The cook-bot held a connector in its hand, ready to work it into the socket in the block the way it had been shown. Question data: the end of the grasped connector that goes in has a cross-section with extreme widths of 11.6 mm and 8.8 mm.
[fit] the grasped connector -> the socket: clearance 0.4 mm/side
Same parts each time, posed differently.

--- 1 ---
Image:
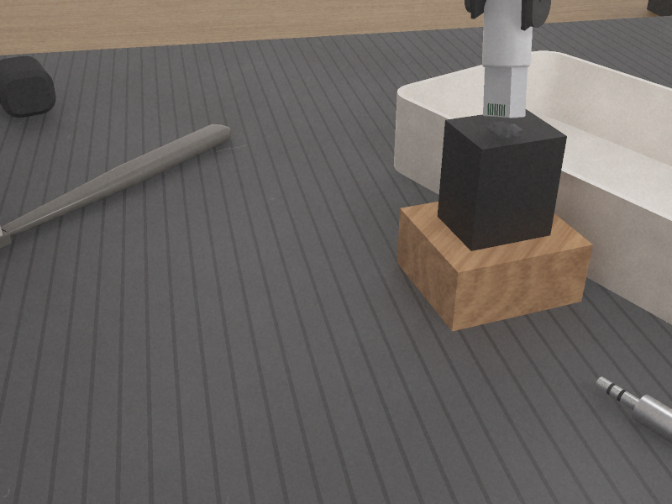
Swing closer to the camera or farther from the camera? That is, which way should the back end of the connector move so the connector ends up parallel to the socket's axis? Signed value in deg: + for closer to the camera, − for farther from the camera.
17

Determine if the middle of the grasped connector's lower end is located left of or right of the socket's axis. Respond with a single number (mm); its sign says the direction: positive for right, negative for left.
-0.1

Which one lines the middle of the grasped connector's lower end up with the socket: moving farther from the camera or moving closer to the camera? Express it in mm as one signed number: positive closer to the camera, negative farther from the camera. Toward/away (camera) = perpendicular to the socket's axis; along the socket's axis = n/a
-0.1

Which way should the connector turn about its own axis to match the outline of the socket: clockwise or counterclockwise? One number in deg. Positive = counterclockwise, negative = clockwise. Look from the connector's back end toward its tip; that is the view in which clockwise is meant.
-13

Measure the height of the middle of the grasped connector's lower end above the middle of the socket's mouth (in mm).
4.3 mm

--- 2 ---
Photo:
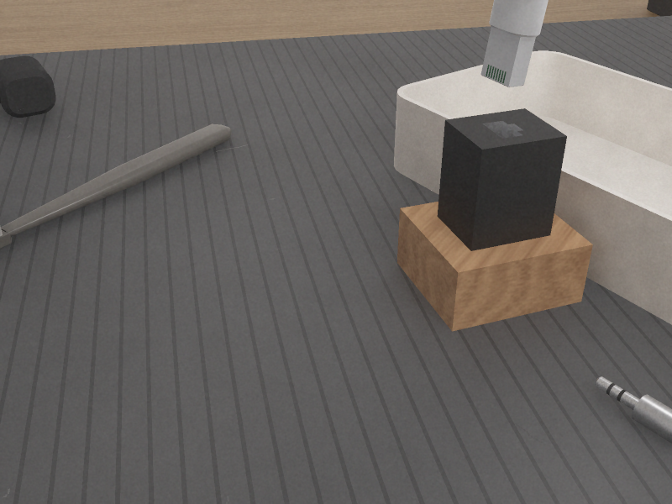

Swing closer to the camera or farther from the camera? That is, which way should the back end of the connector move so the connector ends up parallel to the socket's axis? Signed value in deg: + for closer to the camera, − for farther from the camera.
4

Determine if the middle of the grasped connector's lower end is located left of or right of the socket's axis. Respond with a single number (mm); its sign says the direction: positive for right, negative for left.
-1.9

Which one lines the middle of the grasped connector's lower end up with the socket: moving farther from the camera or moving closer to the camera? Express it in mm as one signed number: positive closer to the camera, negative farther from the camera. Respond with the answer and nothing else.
-3.6

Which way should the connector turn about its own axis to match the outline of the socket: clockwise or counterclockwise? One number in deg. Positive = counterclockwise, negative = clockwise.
-15

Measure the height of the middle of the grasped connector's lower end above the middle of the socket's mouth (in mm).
16.9 mm

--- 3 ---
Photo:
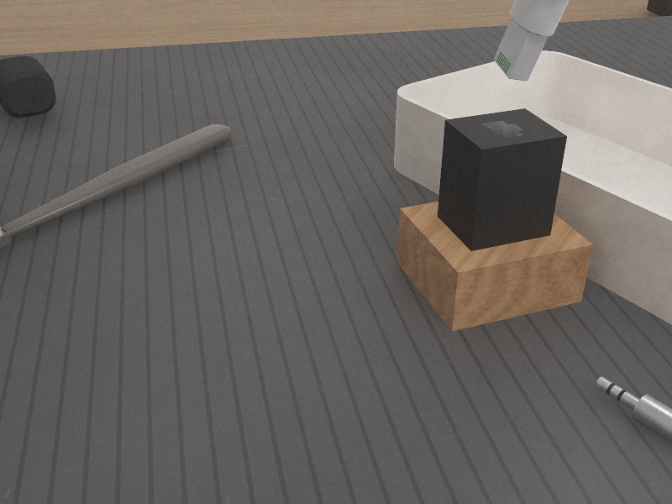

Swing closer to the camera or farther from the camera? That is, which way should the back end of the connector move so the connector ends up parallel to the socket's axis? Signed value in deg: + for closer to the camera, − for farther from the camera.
-3

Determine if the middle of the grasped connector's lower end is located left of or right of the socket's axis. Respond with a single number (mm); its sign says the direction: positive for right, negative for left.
0.1

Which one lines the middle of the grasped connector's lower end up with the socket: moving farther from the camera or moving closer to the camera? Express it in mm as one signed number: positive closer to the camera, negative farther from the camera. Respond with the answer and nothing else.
0.1

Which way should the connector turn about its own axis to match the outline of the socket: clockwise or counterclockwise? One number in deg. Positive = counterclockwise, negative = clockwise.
5

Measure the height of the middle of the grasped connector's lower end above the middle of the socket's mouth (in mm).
18.9 mm

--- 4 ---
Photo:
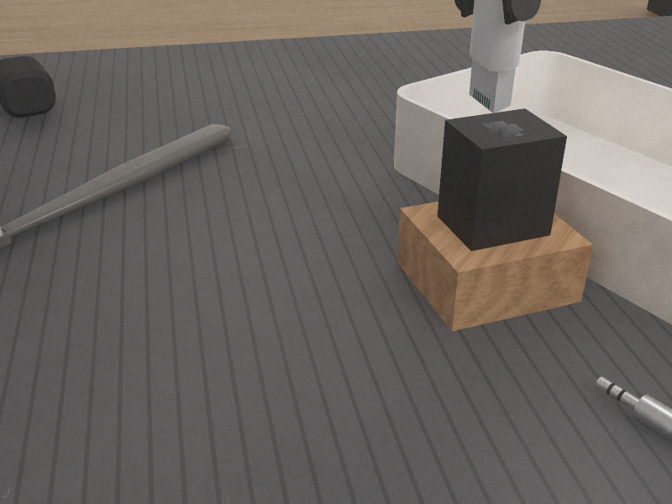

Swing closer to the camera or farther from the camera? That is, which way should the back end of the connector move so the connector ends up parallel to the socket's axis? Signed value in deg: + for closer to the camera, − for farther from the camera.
-16

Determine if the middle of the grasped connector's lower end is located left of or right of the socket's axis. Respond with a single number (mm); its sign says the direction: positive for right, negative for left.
-4.9

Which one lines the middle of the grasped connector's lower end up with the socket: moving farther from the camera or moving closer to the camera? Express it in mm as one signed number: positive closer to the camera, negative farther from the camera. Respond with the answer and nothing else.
-2.7

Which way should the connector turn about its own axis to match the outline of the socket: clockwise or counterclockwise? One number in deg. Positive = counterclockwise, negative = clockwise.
-11

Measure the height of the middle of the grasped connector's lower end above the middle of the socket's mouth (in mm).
10.0 mm

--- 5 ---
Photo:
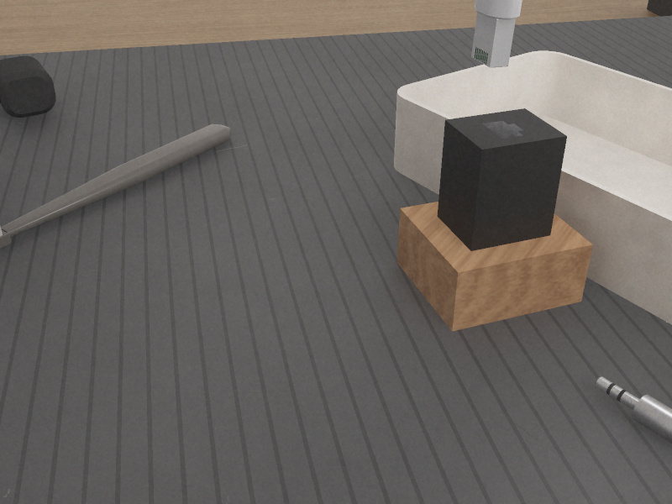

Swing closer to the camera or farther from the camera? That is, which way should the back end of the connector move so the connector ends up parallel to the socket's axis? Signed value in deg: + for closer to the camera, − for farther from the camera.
2

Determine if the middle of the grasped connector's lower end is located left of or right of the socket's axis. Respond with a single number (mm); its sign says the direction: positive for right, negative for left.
-6.4

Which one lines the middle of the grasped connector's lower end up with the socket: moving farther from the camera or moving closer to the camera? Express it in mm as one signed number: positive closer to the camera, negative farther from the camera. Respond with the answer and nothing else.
11.6

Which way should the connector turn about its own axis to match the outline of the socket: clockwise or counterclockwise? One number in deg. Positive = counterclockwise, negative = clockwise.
-1

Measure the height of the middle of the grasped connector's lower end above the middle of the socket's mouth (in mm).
17.4 mm

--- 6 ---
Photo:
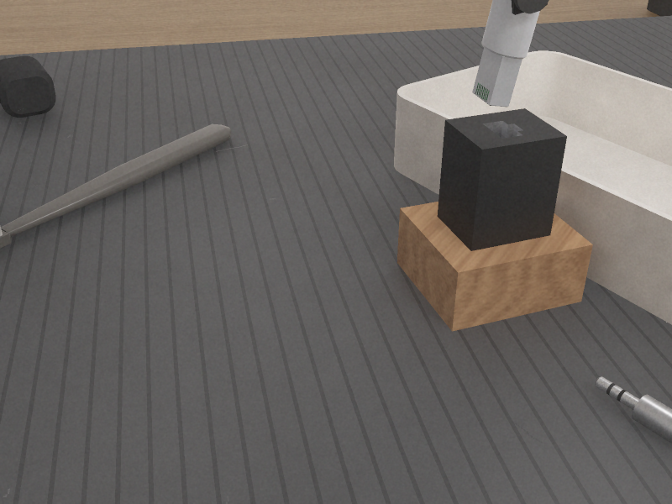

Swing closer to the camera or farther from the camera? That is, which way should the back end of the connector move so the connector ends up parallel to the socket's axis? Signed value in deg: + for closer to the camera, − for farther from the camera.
6

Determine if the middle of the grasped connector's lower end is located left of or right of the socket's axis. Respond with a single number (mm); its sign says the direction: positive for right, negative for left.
-4.8

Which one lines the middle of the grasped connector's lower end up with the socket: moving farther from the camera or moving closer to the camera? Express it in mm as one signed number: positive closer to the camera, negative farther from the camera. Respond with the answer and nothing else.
-2.9

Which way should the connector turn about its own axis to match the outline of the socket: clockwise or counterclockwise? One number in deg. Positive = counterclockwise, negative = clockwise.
3

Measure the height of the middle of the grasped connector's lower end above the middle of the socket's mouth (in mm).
10.4 mm

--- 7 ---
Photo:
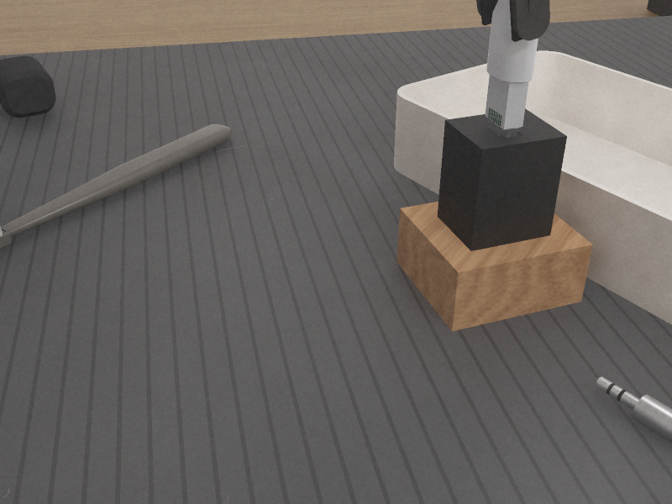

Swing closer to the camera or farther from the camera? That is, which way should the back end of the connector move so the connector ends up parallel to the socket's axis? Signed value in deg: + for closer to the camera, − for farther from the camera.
0

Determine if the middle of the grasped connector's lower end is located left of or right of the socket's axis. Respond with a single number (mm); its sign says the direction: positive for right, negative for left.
0.0

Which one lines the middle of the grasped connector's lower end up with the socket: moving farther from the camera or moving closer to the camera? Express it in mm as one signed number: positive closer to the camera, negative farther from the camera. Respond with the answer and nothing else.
0.0

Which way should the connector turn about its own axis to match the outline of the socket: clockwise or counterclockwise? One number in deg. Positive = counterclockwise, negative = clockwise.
0

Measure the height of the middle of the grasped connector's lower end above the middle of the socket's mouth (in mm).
2.5 mm

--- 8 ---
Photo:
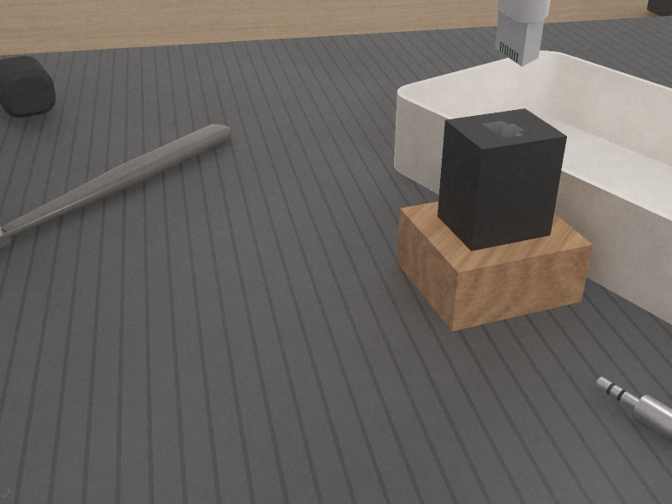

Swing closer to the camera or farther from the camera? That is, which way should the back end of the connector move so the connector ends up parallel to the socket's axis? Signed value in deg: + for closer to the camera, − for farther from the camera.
-19

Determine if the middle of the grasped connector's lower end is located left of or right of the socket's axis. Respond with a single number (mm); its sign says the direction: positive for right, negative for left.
1.4

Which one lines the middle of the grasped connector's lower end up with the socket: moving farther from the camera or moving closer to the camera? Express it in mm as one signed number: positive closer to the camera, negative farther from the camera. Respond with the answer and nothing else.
0.9

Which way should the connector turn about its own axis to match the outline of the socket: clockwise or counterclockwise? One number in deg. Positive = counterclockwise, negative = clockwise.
-14

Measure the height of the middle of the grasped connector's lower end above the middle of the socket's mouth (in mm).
23.9 mm
